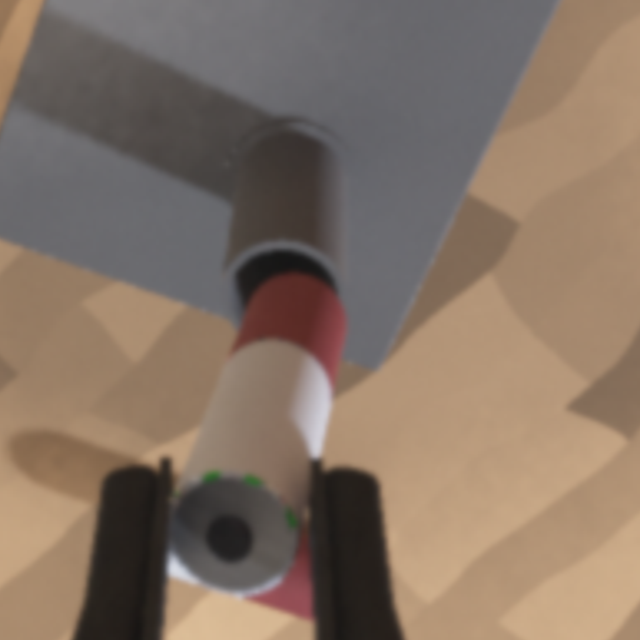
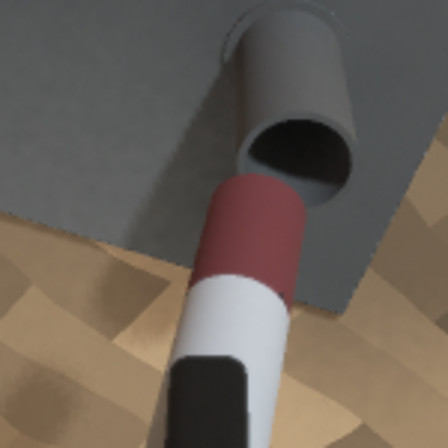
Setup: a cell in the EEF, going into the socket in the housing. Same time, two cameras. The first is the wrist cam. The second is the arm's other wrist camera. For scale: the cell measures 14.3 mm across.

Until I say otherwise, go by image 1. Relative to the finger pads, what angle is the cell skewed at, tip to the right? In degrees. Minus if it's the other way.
10
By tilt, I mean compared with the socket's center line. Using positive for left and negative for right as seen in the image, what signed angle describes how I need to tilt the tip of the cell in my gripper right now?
7°
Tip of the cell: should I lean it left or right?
Left.
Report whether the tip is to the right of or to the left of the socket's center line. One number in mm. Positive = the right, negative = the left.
2.3
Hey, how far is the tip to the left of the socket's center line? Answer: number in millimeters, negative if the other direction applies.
-2.3
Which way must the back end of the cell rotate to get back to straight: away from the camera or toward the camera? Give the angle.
Away from the camera, 10°
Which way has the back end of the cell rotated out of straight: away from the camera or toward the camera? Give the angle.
Toward the camera, 10°
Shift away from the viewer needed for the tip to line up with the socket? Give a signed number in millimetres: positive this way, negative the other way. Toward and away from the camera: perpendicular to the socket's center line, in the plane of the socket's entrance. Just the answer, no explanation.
6.9
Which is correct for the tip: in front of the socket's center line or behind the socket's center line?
In front
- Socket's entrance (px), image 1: [283, 296]
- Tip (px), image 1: [297, 320]
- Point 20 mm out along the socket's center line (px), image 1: [277, 380]
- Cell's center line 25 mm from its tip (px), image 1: [268, 411]
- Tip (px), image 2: [258, 210]
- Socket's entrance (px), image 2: [298, 164]
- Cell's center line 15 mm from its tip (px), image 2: [242, 285]
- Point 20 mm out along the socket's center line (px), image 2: [306, 243]
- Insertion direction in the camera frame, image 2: [-0.01, -0.38, 0.93]
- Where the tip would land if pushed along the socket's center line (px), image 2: [255, 151]
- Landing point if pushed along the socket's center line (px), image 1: [300, 258]
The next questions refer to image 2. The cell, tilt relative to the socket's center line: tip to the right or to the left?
Right
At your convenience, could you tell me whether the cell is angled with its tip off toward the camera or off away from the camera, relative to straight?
Toward
